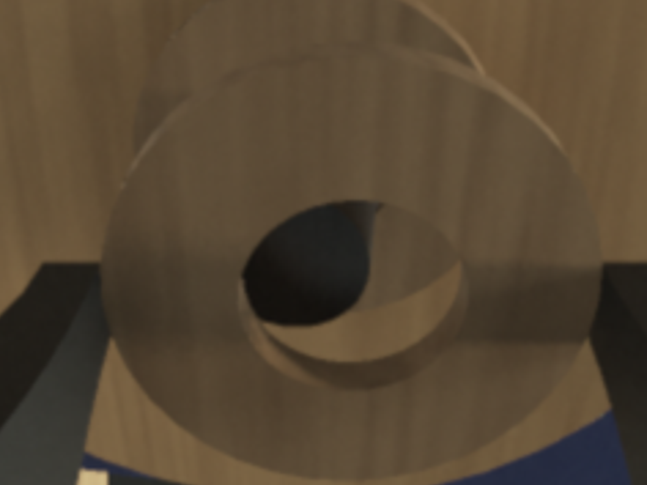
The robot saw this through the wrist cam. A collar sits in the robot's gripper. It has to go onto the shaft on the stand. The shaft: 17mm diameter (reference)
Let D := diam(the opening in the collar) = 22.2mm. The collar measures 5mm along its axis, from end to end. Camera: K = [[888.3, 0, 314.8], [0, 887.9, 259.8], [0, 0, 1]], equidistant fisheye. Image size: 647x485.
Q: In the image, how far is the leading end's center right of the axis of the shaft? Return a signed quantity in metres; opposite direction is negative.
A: 0.0065
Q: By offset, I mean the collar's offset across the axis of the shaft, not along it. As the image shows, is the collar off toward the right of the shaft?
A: Yes
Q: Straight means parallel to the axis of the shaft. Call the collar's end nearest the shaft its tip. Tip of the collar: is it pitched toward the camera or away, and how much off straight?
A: Away, 2°
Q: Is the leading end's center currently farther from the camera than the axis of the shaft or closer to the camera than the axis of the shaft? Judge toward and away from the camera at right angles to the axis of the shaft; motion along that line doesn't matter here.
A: closer
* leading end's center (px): [351, 274]
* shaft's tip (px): [290, 263]
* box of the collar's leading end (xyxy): [110, 42, 588, 449]
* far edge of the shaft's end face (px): [280, 326]
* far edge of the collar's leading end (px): [315, 449]
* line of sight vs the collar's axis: 33 degrees
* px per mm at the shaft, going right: 9.4
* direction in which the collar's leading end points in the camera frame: [0.00, -0.52, 0.85]
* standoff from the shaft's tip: 0.0042 m
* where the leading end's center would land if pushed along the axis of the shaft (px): [354, 252]
